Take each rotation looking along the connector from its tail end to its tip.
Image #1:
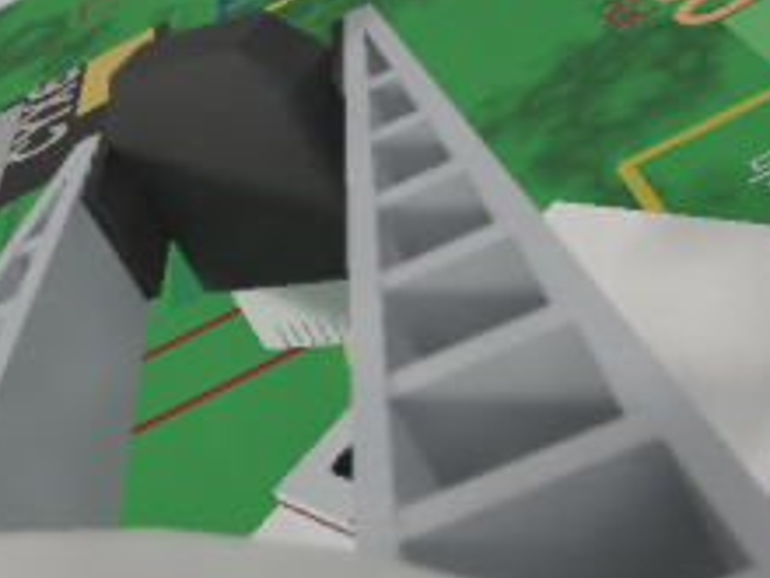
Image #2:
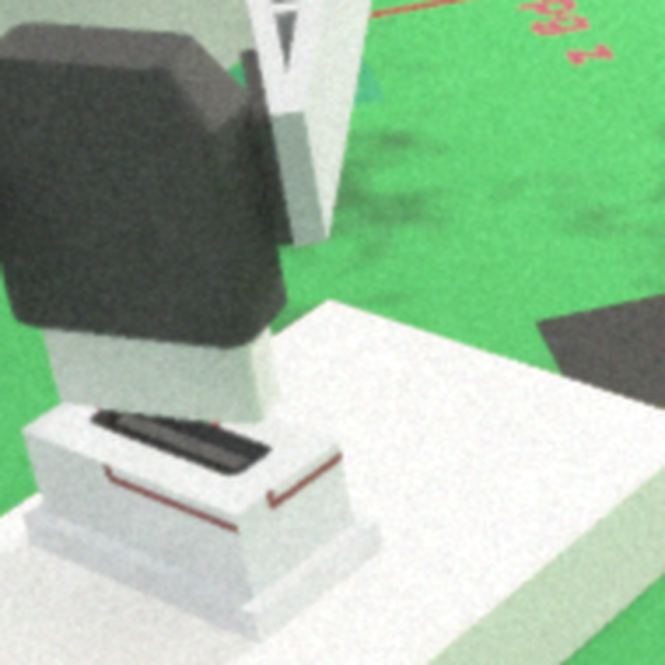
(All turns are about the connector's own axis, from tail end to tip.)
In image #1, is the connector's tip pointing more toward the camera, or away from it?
away

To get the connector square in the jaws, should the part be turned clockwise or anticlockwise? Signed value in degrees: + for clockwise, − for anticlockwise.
-29

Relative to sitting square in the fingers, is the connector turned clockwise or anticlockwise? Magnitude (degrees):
clockwise, 29°
